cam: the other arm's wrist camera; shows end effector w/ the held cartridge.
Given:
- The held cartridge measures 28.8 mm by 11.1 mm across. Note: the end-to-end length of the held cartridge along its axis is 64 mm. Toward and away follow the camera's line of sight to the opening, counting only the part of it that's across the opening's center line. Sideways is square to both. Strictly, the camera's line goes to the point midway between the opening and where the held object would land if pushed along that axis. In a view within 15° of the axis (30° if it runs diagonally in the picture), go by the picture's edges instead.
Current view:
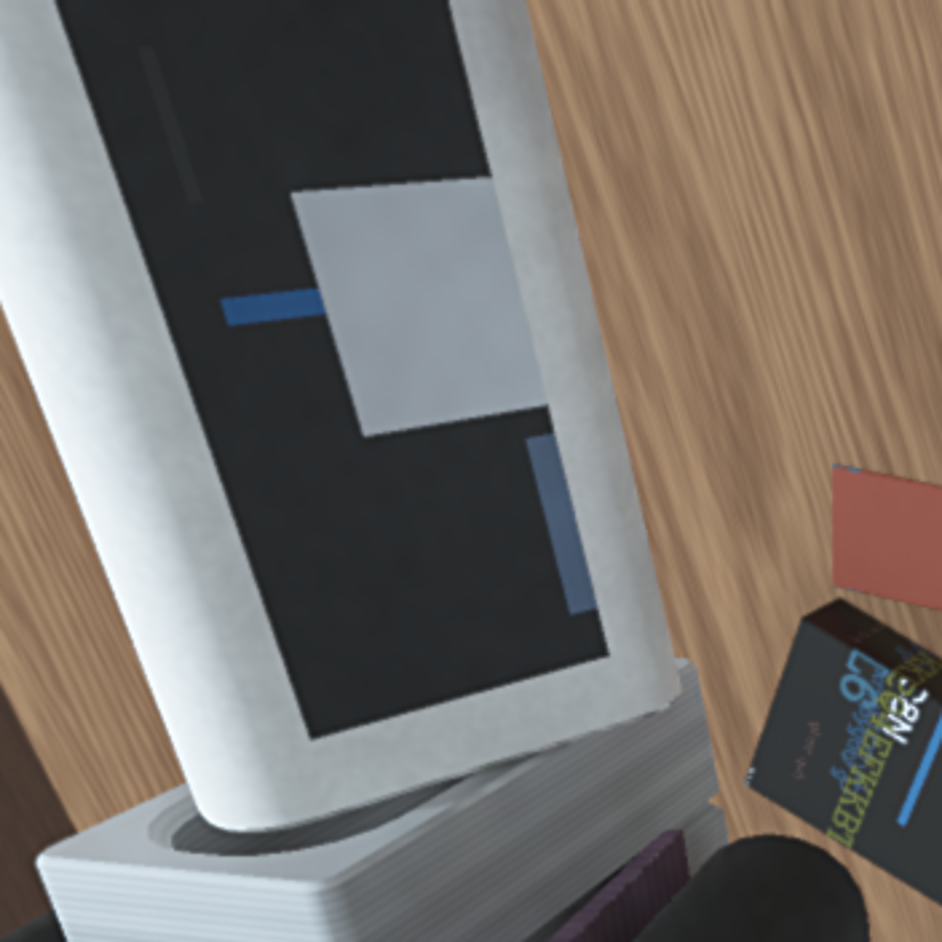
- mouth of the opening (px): (411, 743)
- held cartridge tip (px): (459, 746)
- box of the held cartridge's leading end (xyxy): [214, 678, 674, 830]
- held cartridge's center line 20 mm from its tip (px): (367, 441)
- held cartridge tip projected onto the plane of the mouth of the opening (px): (461, 754)
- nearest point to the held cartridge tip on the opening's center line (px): (409, 735)
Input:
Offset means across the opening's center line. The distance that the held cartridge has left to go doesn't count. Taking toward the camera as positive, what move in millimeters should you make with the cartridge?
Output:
-4.2 mm
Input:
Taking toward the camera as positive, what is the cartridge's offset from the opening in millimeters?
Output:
4.2 mm
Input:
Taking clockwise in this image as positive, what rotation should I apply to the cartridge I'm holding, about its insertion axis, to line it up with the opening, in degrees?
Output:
-33°
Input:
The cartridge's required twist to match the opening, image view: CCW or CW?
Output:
CCW
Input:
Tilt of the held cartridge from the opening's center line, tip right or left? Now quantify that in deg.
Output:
2° right
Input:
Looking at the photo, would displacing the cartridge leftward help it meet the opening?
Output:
Yes
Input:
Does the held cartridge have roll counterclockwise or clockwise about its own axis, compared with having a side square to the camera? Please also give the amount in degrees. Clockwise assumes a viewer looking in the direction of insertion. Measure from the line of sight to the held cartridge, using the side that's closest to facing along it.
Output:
14° counterclockwise
